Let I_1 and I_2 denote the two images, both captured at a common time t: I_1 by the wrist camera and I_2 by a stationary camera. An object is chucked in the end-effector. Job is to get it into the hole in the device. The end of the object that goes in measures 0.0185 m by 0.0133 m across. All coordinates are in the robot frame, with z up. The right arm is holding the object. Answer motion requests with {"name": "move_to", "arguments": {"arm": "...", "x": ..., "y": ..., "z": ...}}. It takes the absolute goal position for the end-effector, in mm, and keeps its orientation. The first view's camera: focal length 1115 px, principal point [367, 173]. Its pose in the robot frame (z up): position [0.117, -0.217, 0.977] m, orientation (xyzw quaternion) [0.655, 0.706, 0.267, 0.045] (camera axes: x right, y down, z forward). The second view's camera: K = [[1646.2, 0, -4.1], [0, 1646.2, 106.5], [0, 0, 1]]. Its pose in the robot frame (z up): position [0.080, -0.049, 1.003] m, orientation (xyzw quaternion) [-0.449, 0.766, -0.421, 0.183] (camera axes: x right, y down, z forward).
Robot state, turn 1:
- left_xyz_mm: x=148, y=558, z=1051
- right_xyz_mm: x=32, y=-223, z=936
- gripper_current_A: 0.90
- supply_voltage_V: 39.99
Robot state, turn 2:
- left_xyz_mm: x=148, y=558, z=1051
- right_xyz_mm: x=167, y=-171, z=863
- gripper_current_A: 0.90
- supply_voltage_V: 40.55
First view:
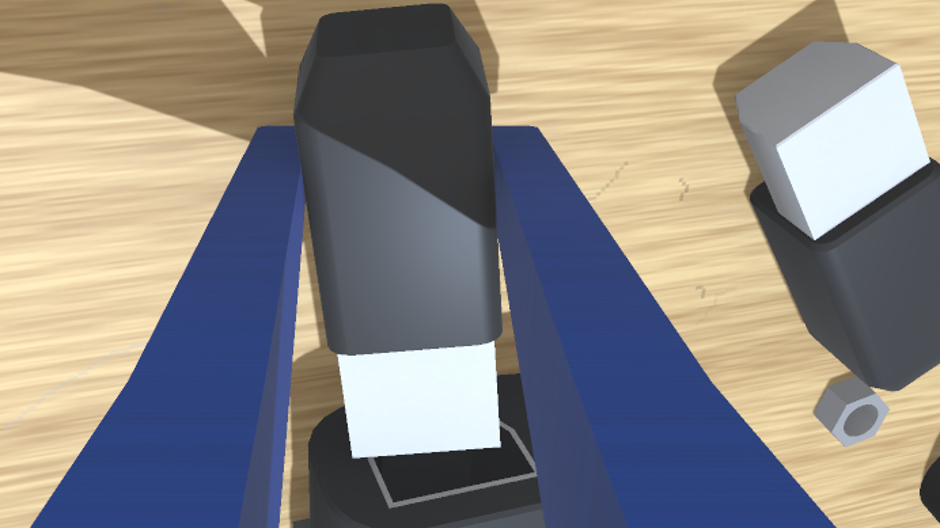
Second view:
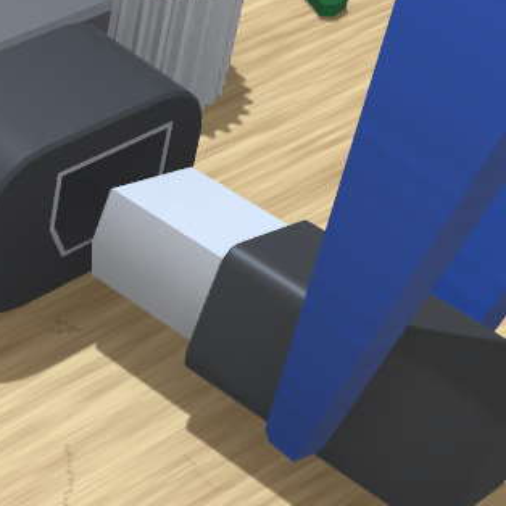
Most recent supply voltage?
40.55 V
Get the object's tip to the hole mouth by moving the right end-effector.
{"name": "move_to", "arguments": {"arm": "right", "x": 170, "y": -168, "z": 866}}
